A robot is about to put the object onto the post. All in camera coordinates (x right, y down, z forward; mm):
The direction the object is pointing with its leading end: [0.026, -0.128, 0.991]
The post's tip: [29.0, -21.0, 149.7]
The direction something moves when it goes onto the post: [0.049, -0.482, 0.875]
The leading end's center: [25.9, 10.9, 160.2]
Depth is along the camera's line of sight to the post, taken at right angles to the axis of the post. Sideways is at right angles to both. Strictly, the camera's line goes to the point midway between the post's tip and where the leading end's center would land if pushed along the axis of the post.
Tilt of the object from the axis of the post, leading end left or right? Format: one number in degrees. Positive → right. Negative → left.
-7
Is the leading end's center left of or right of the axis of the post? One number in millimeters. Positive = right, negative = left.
-12
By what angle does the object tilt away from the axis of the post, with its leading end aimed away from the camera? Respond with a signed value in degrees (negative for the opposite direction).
20
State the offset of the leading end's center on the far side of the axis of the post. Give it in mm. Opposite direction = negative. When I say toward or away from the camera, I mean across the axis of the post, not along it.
31
